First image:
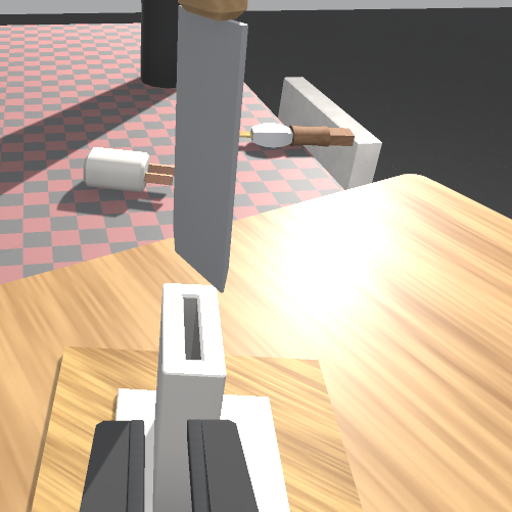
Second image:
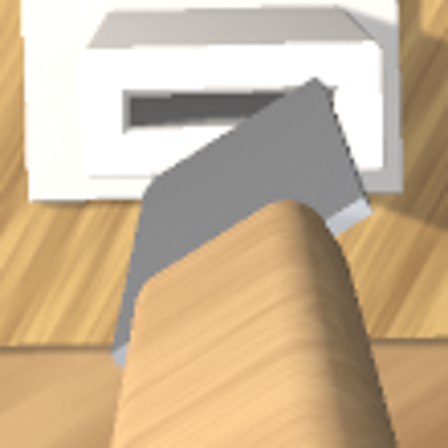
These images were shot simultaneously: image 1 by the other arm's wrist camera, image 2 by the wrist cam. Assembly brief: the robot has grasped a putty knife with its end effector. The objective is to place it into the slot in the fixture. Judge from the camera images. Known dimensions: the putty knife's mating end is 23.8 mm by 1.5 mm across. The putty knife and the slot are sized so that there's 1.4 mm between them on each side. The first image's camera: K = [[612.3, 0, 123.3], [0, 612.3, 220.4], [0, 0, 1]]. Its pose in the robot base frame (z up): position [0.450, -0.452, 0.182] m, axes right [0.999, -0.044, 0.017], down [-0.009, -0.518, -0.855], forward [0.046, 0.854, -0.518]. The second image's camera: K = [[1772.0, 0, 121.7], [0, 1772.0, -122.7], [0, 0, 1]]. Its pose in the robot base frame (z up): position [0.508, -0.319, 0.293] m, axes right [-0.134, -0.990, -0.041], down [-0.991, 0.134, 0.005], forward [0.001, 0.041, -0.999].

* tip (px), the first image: [198, 270]
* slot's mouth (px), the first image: [191, 324]
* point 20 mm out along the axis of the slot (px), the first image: [197, 267]
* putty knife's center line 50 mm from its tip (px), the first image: [207, 89]
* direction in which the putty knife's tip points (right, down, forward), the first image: [0.02, 0.86, 0.50]
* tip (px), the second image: [235, 129]
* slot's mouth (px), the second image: [232, 110]
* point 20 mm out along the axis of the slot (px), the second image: [235, 133]
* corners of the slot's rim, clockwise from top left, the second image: [127, 96], [336, 91], [337, 124], [128, 129]
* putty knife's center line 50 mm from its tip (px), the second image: [239, 233]
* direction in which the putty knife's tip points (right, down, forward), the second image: [0.06, -0.04, 1.00]
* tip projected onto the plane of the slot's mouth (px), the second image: [232, 108]
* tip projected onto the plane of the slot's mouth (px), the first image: [192, 324]

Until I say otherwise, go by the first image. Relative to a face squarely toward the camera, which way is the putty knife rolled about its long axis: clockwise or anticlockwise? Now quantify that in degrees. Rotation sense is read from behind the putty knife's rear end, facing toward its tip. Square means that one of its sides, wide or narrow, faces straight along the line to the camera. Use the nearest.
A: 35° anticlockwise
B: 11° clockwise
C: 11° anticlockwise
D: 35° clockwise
A

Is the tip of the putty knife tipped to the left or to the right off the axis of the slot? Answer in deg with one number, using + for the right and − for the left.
2

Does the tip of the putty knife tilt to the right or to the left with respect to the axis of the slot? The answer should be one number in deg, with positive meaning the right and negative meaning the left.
2

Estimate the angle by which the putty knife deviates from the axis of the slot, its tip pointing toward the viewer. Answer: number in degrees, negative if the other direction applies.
1

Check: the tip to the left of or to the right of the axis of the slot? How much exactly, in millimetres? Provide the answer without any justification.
right, 0.3 mm

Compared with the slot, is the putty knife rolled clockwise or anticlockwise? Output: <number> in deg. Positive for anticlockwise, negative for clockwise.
31

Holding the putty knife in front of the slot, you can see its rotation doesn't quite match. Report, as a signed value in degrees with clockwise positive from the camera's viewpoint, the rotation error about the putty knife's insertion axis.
-31 degrees

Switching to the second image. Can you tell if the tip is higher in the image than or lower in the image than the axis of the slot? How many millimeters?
higher, 0.3 mm

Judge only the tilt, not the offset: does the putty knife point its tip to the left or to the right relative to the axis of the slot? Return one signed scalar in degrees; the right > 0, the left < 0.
1
